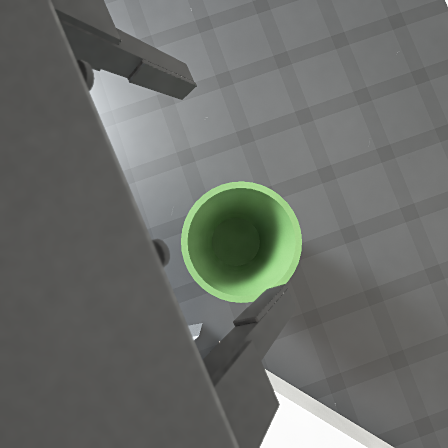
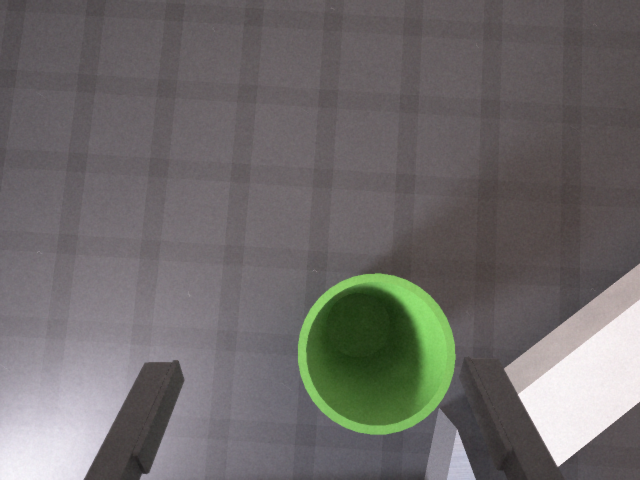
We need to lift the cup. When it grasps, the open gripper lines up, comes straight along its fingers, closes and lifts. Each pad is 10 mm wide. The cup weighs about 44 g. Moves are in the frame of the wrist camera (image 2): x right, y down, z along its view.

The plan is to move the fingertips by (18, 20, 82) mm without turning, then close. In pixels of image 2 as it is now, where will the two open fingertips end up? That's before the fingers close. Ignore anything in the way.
(272, 351) and (433, 349)

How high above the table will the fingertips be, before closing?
25 mm

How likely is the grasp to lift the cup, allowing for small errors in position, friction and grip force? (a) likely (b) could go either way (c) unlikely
a
